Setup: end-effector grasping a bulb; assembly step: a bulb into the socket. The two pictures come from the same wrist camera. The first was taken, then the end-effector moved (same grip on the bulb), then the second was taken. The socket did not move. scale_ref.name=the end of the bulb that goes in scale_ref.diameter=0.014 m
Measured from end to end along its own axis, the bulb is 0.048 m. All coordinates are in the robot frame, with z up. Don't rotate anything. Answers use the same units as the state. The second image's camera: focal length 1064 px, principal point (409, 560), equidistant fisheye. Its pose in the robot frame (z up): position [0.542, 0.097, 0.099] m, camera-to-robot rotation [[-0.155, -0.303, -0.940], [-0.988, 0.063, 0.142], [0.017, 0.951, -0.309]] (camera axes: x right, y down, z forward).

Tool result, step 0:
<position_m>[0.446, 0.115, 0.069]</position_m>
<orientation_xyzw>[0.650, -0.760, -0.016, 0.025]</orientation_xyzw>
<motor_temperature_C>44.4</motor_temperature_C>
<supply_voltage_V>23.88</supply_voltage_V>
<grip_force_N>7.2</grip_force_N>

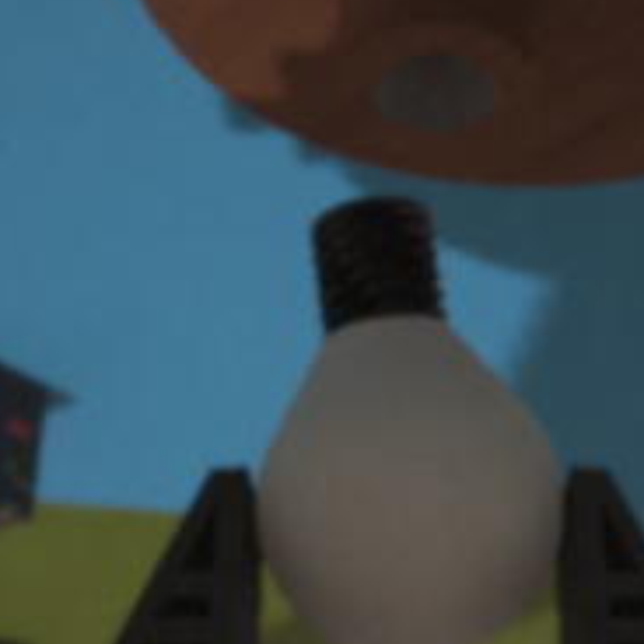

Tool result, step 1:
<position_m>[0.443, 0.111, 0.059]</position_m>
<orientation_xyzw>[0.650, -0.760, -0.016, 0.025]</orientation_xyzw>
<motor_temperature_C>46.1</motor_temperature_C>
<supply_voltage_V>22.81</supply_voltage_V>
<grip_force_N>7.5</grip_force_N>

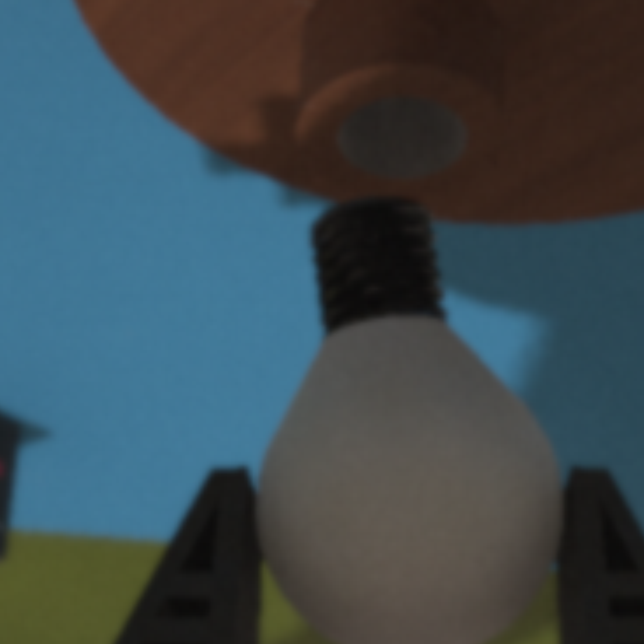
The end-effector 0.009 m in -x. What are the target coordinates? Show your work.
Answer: Now at [0.443, 0.111, 0.059]
Move by [-0.009, 0.000, 0.000]
x: 0.443 - 0.009 = 0.434
y: 0.111 + 0.000 = 0.111
z: 0.059 + 0.000 = 0.059
Answer: [0.434, 0.111, 0.059]

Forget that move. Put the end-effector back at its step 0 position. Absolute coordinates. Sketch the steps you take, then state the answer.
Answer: Now at [0.443, 0.111, 0.059]
Move by [0.003, 0.004, 0.010]
x: 0.443 + 0.003 = 0.446
y: 0.111 + 0.004 = 0.115
z: 0.059 + 0.010 = 0.069
Answer: [0.446, 0.115, 0.069]
